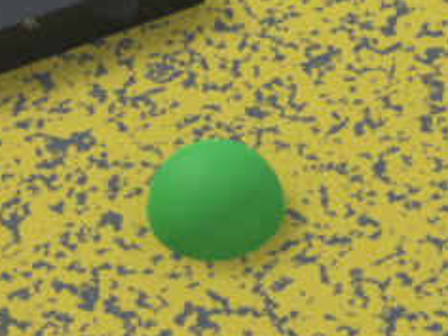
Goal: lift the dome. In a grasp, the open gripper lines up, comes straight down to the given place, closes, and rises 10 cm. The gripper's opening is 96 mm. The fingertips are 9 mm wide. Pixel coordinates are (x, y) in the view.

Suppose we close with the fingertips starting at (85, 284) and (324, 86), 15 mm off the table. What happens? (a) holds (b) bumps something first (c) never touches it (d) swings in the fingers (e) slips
e
